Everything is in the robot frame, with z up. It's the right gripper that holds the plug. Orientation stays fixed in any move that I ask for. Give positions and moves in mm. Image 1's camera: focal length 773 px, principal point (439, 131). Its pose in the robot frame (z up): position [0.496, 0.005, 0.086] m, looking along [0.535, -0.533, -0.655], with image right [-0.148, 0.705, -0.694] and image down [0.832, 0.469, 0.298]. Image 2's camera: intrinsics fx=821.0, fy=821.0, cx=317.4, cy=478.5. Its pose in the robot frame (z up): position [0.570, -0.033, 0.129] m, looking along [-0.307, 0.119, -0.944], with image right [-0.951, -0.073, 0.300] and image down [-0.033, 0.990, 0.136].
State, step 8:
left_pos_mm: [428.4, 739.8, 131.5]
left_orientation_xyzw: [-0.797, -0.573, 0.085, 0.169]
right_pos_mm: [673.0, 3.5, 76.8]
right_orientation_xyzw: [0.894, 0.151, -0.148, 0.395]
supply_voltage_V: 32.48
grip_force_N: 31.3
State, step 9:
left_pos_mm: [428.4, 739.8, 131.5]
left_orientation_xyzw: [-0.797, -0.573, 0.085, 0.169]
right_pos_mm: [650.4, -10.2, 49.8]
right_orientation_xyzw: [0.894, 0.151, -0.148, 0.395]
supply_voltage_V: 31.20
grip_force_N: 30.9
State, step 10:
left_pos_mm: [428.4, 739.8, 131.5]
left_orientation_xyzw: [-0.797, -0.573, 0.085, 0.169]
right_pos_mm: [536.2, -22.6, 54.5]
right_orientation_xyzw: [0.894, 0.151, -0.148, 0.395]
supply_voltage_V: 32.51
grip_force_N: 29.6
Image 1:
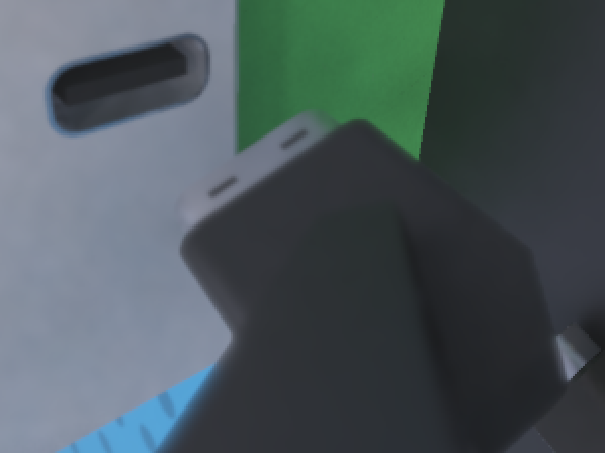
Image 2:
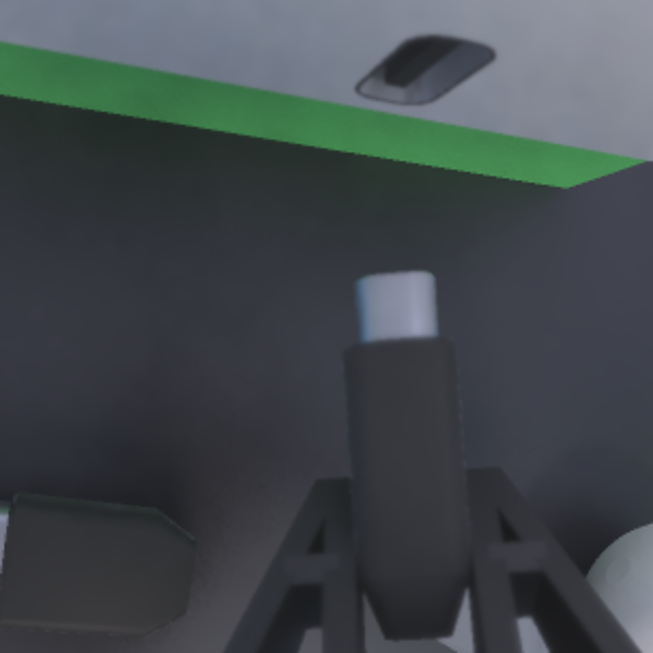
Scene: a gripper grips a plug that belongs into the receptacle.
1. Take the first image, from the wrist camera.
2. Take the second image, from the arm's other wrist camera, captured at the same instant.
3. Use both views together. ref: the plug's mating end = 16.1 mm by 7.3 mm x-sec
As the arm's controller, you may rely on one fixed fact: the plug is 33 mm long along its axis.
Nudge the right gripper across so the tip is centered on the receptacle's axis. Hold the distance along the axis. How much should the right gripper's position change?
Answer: [-0.1, 0.0, 1.7]

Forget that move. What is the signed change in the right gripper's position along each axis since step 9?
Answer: [-114.2, -12.4, 4.7]
